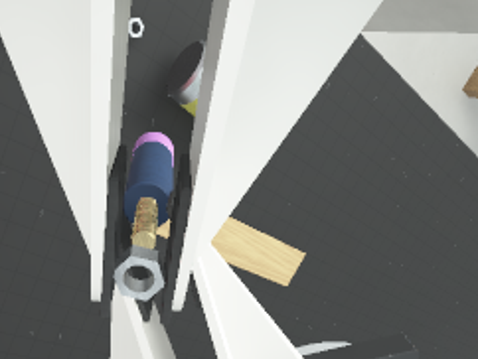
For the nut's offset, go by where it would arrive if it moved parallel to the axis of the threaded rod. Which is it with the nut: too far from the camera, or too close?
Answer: Too close to the camera, 2 mm.
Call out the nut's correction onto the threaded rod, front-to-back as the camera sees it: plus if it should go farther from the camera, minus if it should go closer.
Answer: +2 mm
